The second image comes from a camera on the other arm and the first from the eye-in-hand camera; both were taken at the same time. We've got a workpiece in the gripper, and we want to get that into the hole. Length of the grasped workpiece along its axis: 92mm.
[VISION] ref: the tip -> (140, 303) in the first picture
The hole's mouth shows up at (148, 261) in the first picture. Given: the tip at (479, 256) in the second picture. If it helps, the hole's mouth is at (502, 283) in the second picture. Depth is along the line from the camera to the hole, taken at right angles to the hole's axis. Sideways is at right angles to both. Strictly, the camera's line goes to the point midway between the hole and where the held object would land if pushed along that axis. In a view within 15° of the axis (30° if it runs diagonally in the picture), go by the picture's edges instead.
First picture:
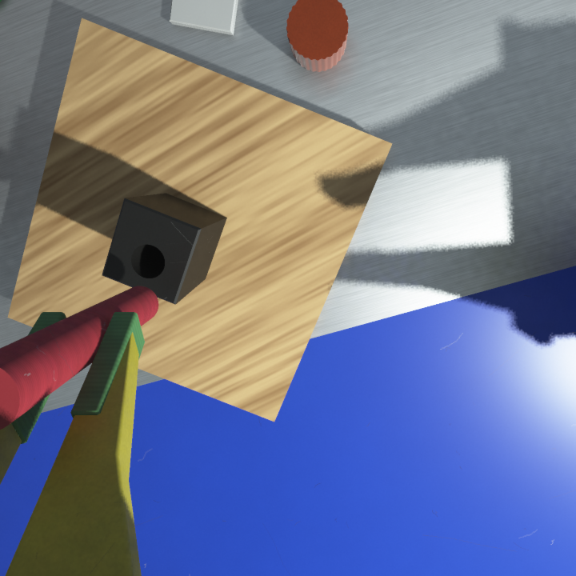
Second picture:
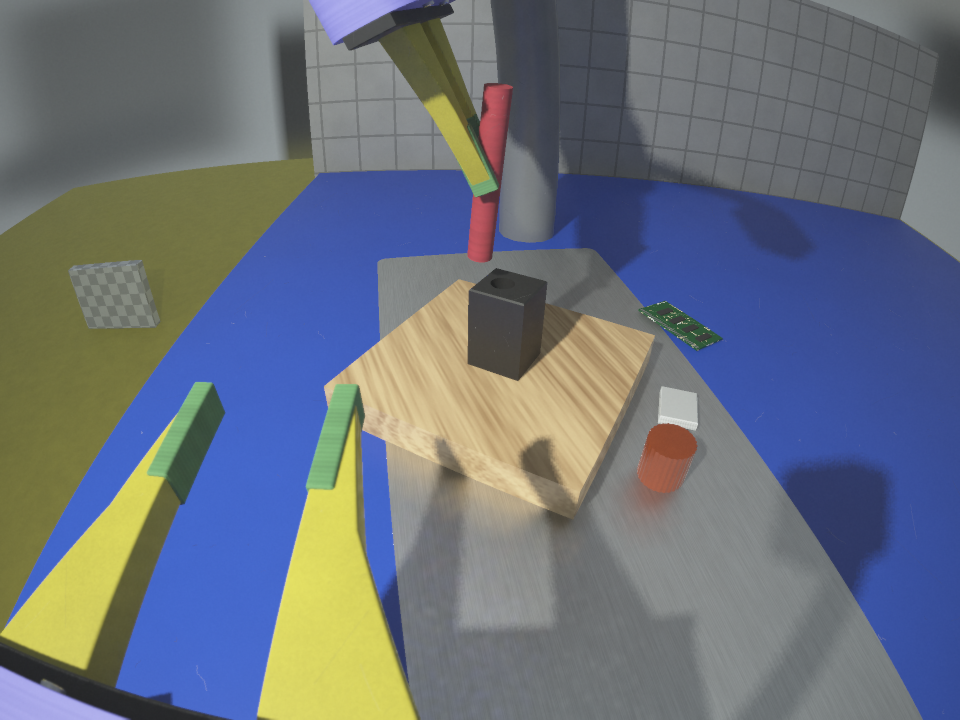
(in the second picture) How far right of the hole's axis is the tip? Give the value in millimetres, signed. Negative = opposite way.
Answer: -13

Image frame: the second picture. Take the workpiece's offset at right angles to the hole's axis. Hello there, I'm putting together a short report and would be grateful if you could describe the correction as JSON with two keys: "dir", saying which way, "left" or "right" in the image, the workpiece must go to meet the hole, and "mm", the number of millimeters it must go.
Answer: {"dir": "right", "mm": 13}

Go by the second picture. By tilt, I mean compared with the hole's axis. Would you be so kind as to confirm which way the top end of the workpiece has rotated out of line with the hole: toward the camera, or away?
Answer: Toward

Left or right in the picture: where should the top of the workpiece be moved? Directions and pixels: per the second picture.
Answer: Left

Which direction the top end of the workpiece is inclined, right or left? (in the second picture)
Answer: It is inclined to the right.

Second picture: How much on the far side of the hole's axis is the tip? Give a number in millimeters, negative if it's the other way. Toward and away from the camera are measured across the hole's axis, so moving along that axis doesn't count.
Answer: -1

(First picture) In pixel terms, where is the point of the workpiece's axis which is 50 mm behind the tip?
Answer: (82, 338)

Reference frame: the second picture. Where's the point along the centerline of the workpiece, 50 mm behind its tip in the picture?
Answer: (489, 168)

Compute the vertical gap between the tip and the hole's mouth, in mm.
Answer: 16 mm

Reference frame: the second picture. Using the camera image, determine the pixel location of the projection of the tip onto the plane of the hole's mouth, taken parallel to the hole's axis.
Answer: (479, 283)

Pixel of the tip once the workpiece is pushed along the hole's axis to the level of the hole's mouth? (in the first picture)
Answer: (156, 293)
